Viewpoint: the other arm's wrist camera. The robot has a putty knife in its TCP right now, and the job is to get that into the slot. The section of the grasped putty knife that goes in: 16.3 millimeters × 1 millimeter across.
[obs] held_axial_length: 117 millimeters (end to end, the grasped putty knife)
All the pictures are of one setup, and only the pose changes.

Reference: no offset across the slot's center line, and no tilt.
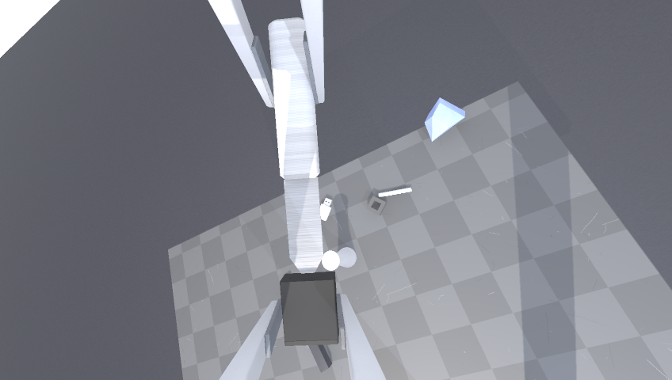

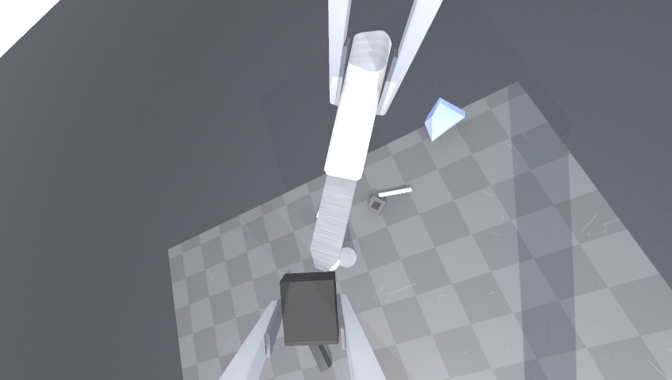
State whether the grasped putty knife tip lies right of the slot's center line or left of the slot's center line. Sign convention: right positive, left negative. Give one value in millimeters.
6.3

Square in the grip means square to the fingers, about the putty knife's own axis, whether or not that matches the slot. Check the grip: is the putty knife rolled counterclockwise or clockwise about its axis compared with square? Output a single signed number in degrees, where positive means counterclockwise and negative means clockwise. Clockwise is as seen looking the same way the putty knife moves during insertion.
-27

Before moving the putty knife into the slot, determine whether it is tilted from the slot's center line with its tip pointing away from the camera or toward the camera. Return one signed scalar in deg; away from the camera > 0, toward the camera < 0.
-1
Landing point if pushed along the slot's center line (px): [321, 275]
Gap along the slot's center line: 2.8 mm

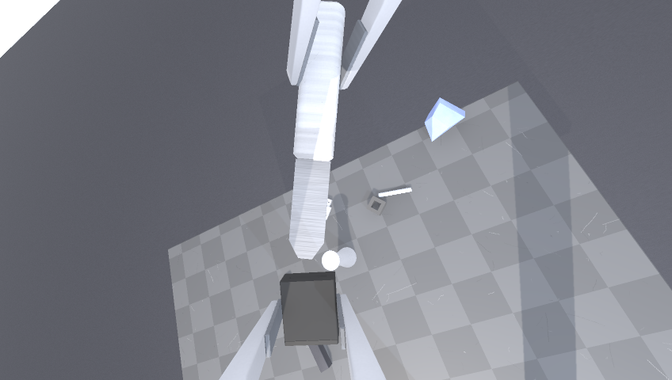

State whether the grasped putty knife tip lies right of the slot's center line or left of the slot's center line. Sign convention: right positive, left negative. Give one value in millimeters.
-0.8

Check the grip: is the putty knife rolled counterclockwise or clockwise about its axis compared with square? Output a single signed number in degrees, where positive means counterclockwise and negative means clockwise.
-31

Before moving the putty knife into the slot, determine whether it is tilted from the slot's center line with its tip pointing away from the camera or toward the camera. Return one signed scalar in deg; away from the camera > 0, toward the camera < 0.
-2
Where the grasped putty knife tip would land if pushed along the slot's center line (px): [306, 280]
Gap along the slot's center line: 10.4 mm

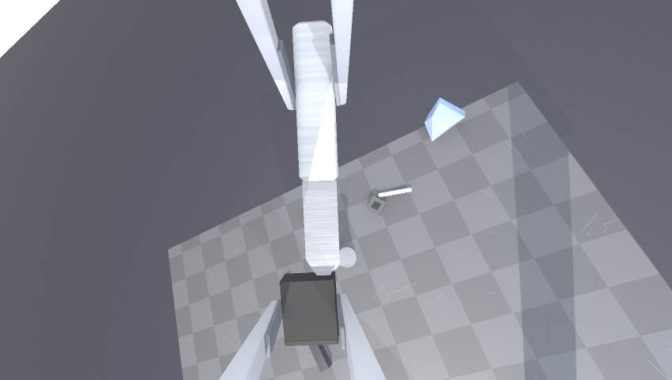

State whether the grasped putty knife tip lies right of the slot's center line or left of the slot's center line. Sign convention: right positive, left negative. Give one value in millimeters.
7.4

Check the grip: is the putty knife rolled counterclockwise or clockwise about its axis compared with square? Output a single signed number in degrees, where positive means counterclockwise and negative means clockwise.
0

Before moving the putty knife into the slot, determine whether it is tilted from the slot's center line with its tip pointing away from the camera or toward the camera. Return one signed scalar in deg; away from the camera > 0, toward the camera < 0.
0
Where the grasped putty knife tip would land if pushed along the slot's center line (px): [323, 275]
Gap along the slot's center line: 0.2 mm

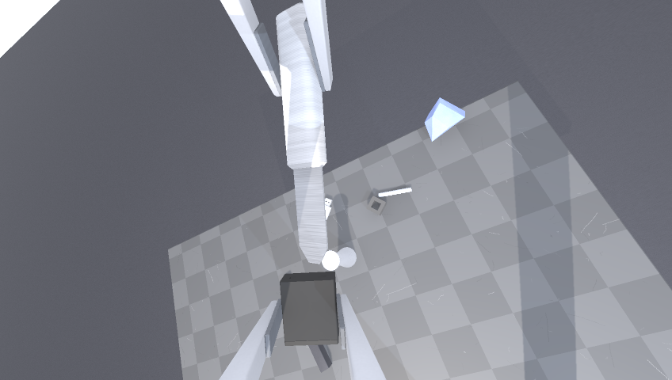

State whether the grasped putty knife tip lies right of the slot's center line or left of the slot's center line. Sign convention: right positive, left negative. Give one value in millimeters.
3.5

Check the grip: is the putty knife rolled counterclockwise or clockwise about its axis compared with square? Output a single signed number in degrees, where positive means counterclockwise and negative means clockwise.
-18

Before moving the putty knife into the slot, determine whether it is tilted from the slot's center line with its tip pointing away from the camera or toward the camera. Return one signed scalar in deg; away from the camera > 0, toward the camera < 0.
0
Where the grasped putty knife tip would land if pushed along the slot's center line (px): [315, 276]
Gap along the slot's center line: 6.5 mm

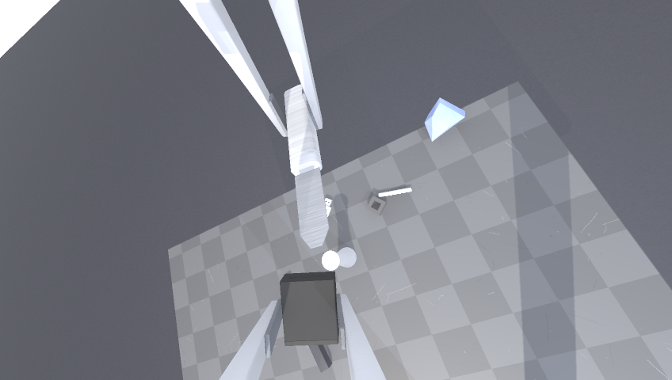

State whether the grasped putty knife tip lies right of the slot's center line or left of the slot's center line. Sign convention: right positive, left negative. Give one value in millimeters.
5.1

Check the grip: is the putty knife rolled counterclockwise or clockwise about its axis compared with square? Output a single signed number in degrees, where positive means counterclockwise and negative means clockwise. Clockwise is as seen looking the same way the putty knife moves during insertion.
-9

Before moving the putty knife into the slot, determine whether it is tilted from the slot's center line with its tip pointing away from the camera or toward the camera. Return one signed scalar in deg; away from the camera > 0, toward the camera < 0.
-32
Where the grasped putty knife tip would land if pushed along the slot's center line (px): [318, 271]
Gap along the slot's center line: 12.7 mm
